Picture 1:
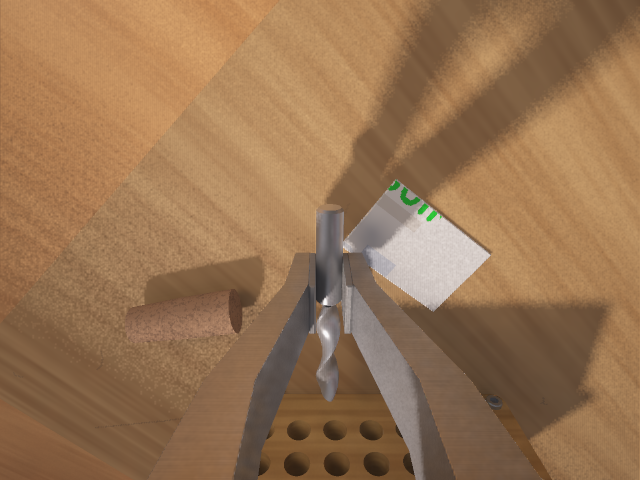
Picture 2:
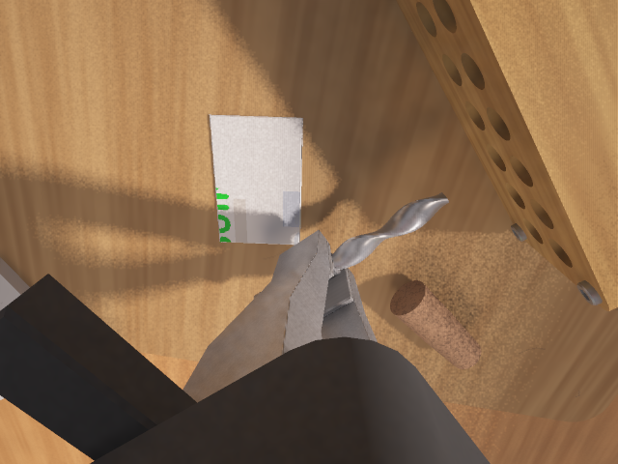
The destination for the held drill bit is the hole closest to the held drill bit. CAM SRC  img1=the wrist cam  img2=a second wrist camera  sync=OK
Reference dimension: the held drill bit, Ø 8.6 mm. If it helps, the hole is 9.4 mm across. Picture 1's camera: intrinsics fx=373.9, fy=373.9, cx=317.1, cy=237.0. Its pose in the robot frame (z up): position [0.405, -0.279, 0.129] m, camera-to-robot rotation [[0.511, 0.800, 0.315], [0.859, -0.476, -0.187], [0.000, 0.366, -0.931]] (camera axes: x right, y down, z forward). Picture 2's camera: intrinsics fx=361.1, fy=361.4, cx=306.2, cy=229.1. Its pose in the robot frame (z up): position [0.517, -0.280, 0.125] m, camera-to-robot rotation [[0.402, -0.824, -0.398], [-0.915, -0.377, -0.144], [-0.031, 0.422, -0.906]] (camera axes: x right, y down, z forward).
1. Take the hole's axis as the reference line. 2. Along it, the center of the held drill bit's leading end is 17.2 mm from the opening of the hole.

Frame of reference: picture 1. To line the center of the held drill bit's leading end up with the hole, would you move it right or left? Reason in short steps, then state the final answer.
Leading end at (327, 393), hole at (335, 429)
Gap along the axis ≈ 17.2 mm
Pushed straight in, it lands at (326, 427)
Its miss has a component of 8.6 px left
Scale that way ≈ 2.55 px/mm
Offset = 8.6 / 2.55 = 3.4 mm
Answer: right
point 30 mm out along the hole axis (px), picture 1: (336, 368)
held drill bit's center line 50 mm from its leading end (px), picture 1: (329, 274)
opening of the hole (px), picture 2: (496, 157)
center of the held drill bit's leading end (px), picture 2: (445, 197)
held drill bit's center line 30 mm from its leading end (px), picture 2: (361, 246)
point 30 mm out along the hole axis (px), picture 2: (403, 212)
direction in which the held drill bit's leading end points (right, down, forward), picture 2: [0.82, -0.51, -0.27]
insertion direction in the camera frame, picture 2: [0.81, -0.52, -0.27]
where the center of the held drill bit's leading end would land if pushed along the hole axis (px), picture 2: (498, 165)
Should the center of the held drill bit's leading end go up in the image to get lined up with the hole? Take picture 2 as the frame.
yes
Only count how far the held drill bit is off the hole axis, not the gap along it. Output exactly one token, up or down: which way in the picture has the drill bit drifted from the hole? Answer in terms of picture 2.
down
